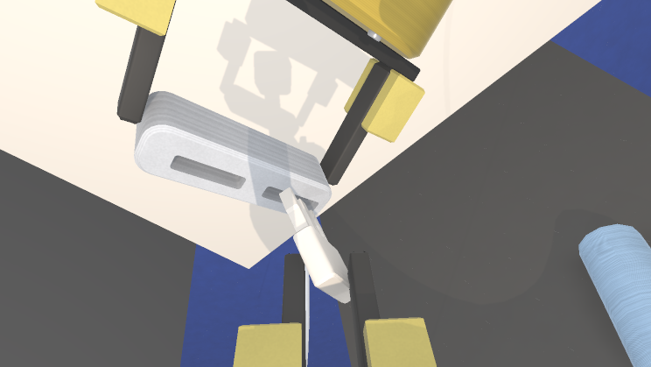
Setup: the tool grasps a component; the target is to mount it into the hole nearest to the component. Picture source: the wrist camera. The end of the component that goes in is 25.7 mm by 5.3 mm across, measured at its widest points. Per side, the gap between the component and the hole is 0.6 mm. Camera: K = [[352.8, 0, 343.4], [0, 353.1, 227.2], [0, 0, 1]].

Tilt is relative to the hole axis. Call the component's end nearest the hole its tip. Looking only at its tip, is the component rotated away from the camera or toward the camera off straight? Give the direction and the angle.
Toward the camera, 6.2°
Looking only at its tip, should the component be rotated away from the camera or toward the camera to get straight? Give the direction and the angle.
Away from the camera, 6.2°
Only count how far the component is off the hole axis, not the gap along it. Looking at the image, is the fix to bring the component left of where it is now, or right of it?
The fix is to bring it left.
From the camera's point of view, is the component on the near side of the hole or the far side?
The near side.
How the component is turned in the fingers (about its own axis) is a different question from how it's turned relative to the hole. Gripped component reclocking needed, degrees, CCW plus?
-26.3°
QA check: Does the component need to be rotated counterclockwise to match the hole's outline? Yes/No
Yes
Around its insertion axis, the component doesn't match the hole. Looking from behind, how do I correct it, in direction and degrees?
Counter-clockwise by 27.0°
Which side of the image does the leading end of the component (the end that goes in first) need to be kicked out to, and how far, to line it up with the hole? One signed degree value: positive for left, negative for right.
-5.9°
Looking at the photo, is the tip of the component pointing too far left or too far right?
It's pointing too far left.
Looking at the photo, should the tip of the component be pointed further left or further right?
It should be pointed further right.
